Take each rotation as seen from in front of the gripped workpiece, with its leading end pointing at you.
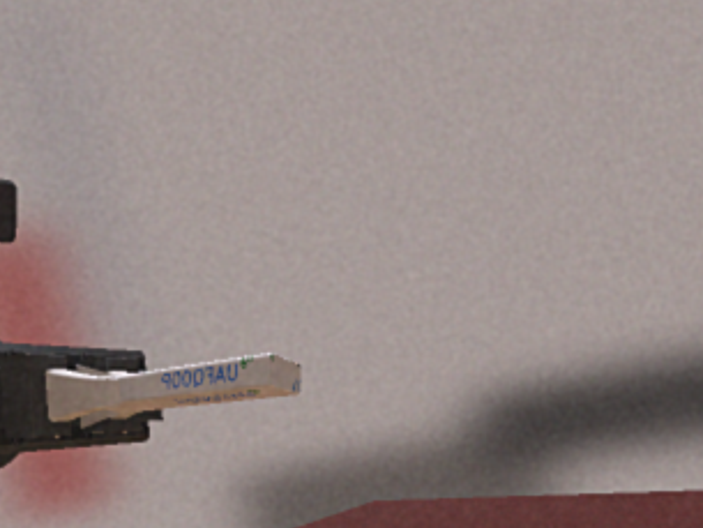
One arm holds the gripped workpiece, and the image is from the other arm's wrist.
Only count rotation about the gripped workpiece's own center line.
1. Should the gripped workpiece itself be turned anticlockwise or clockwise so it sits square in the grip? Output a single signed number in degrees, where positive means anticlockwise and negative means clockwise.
+11
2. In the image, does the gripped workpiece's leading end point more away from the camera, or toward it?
toward
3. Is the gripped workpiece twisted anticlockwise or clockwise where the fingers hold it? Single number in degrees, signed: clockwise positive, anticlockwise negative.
+11
